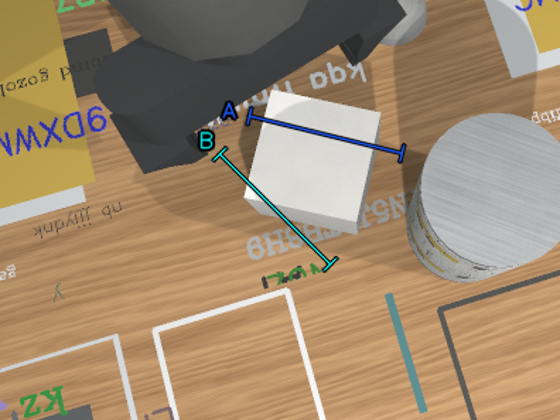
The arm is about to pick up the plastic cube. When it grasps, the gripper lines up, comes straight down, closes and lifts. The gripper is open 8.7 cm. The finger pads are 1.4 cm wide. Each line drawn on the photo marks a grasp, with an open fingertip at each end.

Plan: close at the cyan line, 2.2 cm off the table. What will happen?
It slips out as the fingers close.
